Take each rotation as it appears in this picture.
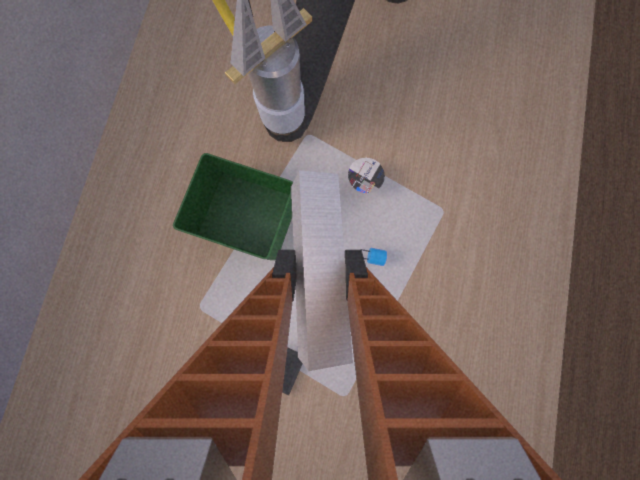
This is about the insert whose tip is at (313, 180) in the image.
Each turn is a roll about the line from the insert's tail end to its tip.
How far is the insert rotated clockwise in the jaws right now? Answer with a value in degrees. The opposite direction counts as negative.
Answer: 17.6
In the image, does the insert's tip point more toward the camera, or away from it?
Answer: Away
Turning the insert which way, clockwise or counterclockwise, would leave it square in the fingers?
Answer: Counterclockwise
